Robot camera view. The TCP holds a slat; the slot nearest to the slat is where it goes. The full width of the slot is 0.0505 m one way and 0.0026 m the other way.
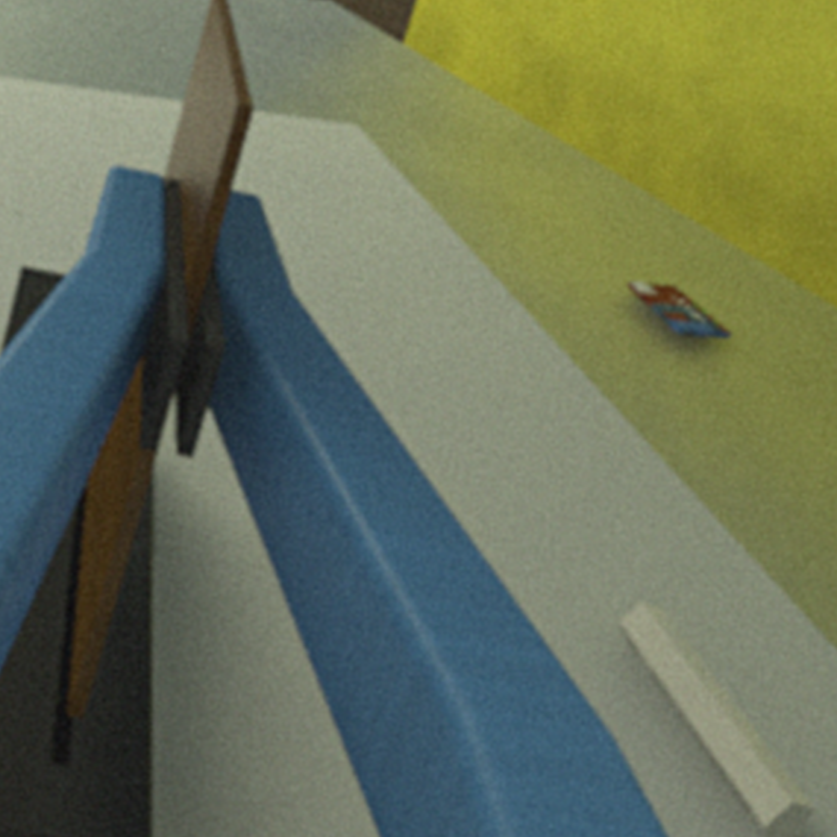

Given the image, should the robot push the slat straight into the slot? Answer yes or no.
Yes. It's lined up and straight, so slide it straight in.
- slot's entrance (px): (74, 605)
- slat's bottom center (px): (86, 566)
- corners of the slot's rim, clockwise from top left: (78, 487), (92, 489), (69, 765), (50, 762)
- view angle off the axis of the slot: 45°
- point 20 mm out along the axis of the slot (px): (103, 500)
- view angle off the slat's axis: 47°
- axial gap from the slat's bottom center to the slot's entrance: 0.008 m
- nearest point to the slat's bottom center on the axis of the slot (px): (85, 566)
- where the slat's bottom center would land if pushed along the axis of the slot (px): (76, 606)
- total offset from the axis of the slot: 0.000 m
